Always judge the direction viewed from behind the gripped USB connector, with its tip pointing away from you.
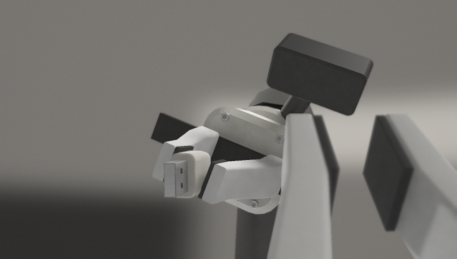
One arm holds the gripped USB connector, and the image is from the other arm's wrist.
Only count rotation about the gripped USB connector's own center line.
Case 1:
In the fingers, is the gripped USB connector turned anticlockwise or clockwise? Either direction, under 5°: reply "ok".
Clockwise

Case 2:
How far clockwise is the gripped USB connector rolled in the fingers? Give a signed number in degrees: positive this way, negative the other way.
22
